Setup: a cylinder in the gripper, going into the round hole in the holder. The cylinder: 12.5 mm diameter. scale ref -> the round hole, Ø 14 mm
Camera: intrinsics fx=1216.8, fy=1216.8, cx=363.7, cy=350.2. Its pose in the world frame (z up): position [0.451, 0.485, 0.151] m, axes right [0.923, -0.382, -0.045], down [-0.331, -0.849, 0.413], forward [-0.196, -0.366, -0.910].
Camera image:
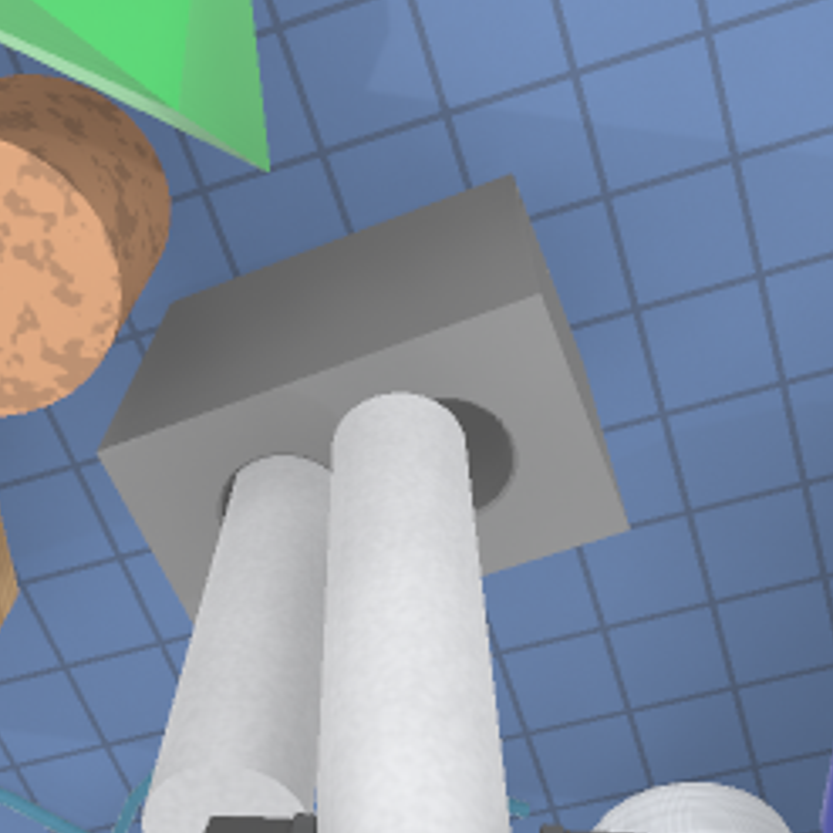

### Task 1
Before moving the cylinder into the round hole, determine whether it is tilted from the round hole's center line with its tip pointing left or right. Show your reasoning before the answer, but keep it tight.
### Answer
Tip at [399, 449]
30 mm back along its center line: [407, 689]
If it were straight, that would be at [391, 653]
The difference has a component of 16.1 px right
At about 13.91 px/mm, that's 16.1 / 13.91 = 1.2 mm
Its rear end leans asin(1.2 / 30) = 2° that way, so its tip points left
Answer: Left

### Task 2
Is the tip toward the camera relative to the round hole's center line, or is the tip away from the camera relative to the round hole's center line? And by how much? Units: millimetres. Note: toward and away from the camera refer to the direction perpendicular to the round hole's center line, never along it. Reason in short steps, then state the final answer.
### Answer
Tip at [399, 449], round hole at [445, 461]
Gap along the axis ≈ 9.6 mm
Pushed straight in, it lands at [400, 402]
Its miss has a component of 58.8 px toward the camera
Scale that way ≈ 8.66 px/mm
Offset = 58.8 / 8.66 = 6.8 mm
Answer: Toward, 6.8 mm

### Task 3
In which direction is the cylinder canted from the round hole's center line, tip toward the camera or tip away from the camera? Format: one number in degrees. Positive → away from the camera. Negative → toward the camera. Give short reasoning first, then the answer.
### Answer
Tip at [399, 449]
30 mm back along its center line: [407, 689]
If it were straight, that would be at [391, 653]
The difference has a component of 37.6 px away from the camera
At about 11.15 px/mm, that's 37.6 / 11.15 = 3.4 mm
Its rear end leans asin(3.4 / 30) = 7° that way, so its tip points toward the camera
Answer: -7

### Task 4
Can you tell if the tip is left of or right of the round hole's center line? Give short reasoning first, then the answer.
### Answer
Tip at [399, 449], round hole at [445, 461]
Gap along the axis ≈ 9.6 mm
Pushed straight in, it lands at [400, 402]
Its miss has a component of 44.7 px left
Scale that way ≈ 9.82 px/mm
Offset = 44.7 / 9.82 = 4.6 mm
Answer: Left

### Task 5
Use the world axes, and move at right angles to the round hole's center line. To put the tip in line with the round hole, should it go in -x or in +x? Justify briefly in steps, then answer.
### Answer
Move right ≈ 4.6 mm, along [0.93, -0.37, 0.00]
Move away from the camera ≈ 6.8 mm, along [-0.37, -0.93, 0.00]
x: 4.6 × 0.93 + 6.8 × -0.37 = 1.8 mm
Answer: +x

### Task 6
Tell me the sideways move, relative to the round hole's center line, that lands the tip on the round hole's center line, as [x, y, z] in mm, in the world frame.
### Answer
[1.8, -8.0, 0.0]

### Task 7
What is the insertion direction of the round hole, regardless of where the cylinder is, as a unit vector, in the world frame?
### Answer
[0.00, 0.00, -1.00]

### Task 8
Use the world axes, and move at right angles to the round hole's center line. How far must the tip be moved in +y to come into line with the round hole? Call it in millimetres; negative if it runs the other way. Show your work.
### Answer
Move right ≈ 4.6 mm, along [0.93, -0.37, 0.00]
Move away from the camera ≈ 6.8 mm, along [-0.37, -0.93, 0.00]
y: 4.6 × -0.37 + 6.8 × -0.93 = -8.0 mm
Answer: -8.0

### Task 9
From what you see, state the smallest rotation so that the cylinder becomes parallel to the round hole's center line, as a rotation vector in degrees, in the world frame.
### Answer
[-7, 0, 0]

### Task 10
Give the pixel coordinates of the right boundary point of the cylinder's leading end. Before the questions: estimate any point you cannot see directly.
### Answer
[465, 448]

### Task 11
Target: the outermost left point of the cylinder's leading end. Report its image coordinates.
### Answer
[332, 450]

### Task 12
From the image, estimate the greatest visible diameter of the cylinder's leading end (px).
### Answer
133 px

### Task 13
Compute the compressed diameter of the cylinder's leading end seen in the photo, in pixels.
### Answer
108 px

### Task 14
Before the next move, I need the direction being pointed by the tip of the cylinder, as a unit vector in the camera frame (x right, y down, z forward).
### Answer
[0.00, -0.51, 0.86]

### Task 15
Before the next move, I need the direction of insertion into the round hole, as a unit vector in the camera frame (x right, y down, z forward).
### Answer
[0.05, -0.41, 0.91]

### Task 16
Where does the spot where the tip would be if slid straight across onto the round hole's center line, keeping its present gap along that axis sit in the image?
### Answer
[447, 511]
